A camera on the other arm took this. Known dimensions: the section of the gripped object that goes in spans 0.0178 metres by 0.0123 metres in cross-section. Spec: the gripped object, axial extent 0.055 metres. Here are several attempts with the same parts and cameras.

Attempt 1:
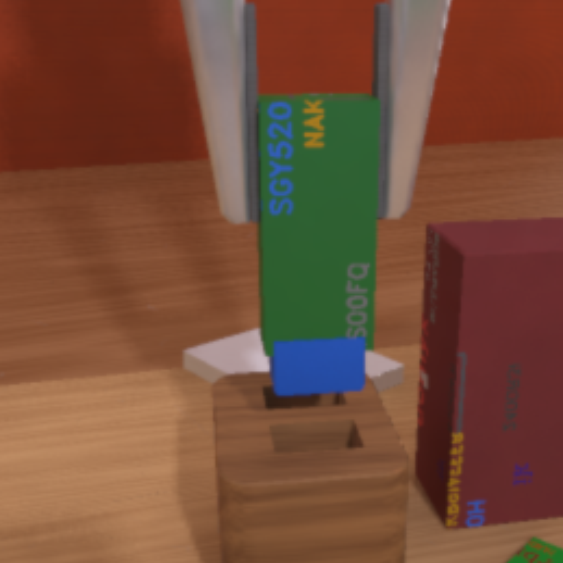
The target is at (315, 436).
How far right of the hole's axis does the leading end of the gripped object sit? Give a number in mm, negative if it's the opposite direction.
0.0
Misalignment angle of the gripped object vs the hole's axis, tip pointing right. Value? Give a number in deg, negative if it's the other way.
0
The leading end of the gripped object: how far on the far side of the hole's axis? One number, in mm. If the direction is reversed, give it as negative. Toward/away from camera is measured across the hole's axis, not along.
0.0
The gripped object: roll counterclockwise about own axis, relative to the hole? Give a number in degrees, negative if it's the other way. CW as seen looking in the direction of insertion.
0
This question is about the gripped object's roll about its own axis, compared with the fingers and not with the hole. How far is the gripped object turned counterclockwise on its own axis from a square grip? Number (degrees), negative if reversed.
0
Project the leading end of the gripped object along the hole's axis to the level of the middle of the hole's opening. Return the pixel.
(315, 436)
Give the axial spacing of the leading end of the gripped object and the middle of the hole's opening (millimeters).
12.4

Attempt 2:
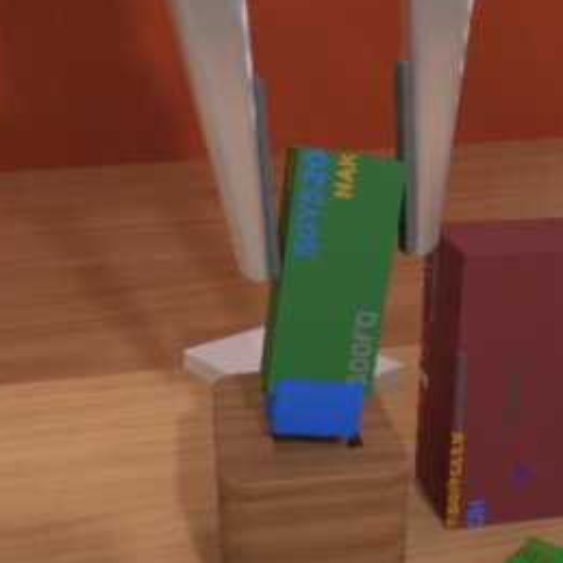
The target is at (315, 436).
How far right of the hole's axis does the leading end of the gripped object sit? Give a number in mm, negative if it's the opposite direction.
-1.5
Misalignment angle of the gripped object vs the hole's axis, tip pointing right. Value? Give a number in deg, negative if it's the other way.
-8
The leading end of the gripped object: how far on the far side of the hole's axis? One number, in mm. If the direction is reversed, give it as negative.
1.2
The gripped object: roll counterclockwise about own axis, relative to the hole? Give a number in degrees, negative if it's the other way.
4
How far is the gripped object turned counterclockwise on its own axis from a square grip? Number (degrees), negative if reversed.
-4
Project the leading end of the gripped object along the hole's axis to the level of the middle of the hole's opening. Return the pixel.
(308, 433)
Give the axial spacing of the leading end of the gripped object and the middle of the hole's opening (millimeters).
2.0

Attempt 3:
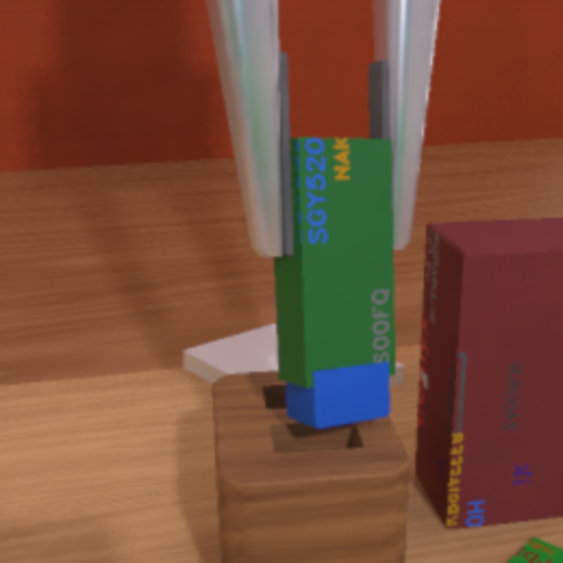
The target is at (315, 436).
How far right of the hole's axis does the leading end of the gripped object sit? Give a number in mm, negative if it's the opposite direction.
4.6
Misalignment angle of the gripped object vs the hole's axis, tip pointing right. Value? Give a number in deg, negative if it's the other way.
2
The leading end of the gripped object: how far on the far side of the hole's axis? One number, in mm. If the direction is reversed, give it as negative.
0.2
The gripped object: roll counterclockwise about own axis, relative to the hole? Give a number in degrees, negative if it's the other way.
23
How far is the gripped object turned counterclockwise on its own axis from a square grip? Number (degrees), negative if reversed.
0
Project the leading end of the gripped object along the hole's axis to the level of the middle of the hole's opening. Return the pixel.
(338, 435)
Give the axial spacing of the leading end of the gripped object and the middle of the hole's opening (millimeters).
4.3

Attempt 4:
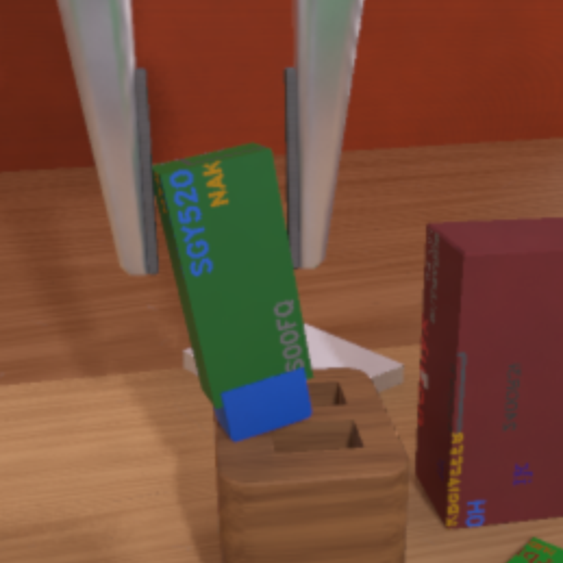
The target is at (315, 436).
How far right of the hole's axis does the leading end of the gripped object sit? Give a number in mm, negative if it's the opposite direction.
-10.6
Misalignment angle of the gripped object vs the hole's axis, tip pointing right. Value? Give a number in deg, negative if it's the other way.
9
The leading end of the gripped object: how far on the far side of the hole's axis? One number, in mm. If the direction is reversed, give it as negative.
4.8
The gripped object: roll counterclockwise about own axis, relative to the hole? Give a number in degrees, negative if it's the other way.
14
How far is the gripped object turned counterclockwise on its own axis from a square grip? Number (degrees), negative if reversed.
13
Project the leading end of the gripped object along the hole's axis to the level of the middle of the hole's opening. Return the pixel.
(264, 426)
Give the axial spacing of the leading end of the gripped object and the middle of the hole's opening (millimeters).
1.7

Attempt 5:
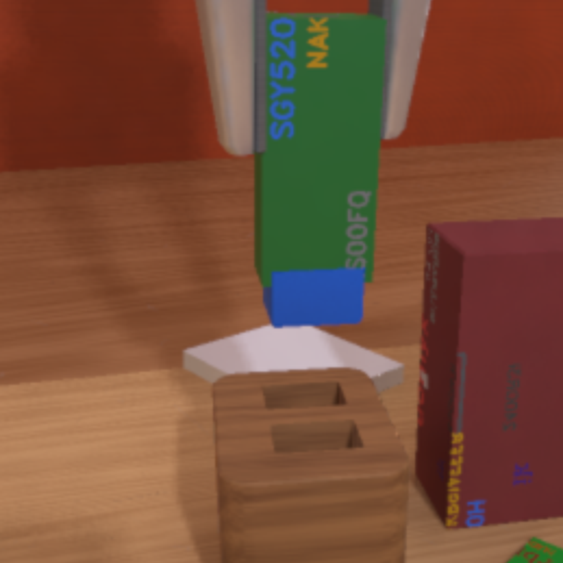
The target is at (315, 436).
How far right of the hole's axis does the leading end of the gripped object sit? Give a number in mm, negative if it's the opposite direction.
-0.8
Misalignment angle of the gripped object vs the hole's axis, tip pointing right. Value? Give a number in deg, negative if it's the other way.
-1
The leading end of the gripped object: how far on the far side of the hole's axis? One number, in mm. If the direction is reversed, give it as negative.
1.7
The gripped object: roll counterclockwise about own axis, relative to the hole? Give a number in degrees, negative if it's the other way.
3
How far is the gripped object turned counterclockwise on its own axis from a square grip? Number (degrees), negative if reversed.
-21
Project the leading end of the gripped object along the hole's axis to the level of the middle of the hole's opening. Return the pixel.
(311, 432)
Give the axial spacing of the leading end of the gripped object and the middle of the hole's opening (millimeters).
26.2

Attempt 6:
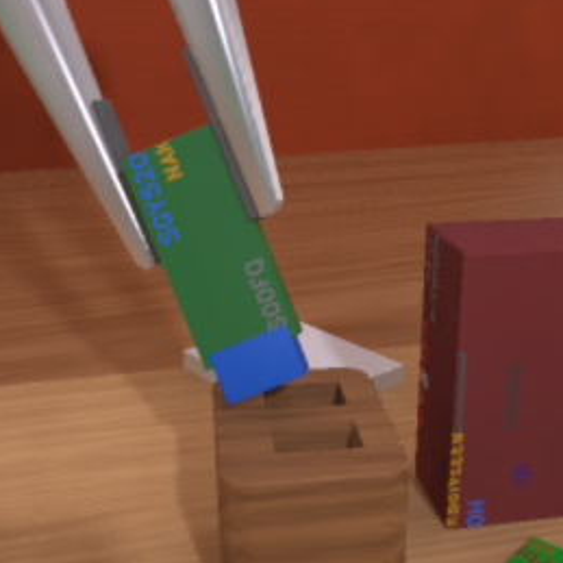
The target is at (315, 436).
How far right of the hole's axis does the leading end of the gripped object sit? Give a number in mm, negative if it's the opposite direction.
-9.5
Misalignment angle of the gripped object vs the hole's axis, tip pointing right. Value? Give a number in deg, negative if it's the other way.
21
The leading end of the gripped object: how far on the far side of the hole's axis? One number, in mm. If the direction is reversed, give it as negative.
11.4
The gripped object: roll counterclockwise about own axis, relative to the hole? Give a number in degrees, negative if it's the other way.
-8
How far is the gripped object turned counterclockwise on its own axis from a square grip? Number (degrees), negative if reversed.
22
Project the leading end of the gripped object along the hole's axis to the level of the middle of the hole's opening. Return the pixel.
(270, 412)
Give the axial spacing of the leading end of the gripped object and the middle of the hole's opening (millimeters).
6.1

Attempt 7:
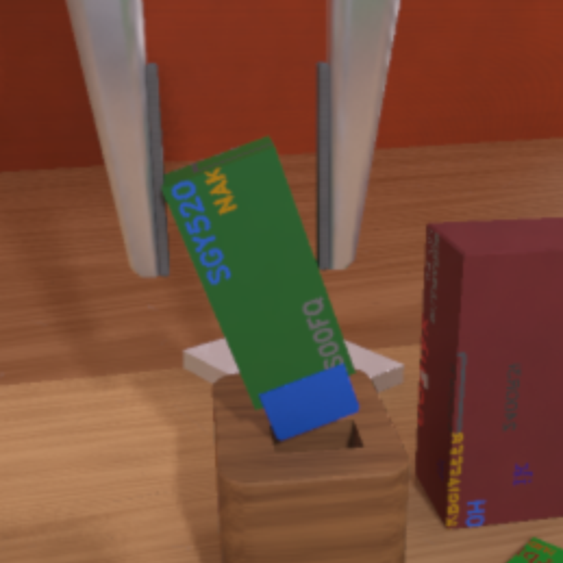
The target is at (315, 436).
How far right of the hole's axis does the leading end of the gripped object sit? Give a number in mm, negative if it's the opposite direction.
-0.1
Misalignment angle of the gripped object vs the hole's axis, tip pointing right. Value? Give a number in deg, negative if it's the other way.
19
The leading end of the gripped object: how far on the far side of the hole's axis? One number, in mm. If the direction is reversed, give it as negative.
1.8
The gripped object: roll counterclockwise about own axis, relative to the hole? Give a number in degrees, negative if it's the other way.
0
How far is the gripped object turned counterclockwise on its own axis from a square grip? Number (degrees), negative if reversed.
0
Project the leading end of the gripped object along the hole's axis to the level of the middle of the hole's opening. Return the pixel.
(315, 431)
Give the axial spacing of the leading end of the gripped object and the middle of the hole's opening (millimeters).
4.4

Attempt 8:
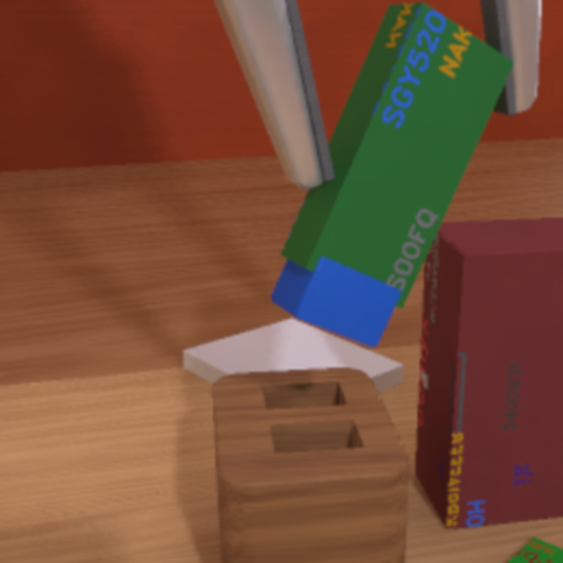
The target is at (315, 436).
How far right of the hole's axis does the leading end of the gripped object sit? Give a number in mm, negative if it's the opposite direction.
1.2
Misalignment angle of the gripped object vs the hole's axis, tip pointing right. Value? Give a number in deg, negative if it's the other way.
-24
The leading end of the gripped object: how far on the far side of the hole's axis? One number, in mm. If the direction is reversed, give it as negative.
-13.6
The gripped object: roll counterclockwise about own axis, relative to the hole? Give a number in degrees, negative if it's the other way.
16
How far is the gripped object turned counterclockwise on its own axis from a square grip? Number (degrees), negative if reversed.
2
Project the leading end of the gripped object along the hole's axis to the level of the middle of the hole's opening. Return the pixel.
(321, 469)
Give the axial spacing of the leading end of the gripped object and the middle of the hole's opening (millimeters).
29.8
